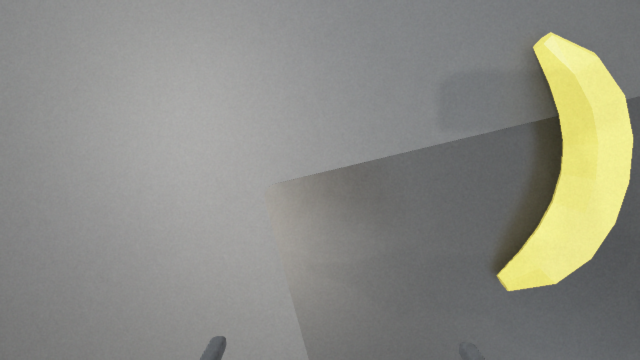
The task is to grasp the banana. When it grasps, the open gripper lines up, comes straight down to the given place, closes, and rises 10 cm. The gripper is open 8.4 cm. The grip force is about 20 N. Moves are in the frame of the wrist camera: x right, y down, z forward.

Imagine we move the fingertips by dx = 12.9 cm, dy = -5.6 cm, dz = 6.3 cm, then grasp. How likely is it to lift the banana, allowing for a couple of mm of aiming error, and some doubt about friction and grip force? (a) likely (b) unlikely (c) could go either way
a

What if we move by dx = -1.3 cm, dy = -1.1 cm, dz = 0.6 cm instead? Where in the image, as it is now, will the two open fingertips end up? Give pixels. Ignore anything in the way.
(196, 307) and (420, 312)

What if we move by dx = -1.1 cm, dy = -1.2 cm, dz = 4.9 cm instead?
(227, 275) and (400, 279)

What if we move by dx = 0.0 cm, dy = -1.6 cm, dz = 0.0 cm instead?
(226, 296) and (459, 302)

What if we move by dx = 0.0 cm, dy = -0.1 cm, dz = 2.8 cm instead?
(241, 313) and (435, 318)
